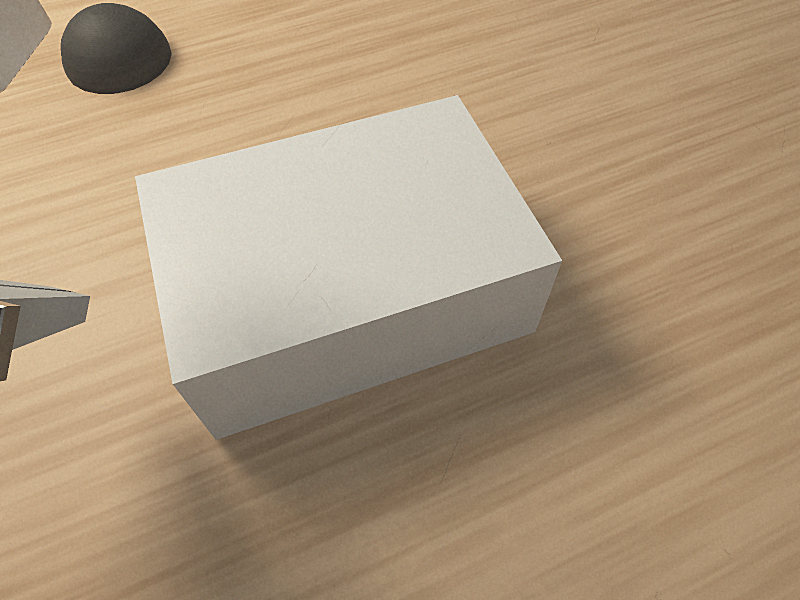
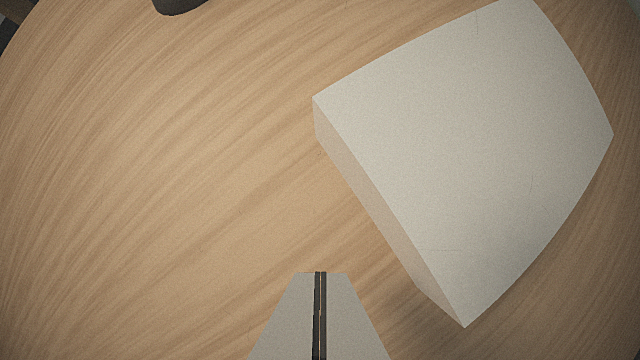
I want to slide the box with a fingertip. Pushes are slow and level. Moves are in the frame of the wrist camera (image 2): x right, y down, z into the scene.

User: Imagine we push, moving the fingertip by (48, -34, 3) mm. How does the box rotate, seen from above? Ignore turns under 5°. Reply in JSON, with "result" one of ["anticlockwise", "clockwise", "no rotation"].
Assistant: {"result": "no rotation"}

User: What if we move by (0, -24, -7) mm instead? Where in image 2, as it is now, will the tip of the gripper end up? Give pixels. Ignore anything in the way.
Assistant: (320, 216)

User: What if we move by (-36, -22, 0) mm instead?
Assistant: (220, 217)

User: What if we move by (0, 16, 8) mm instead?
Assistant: (320, 308)
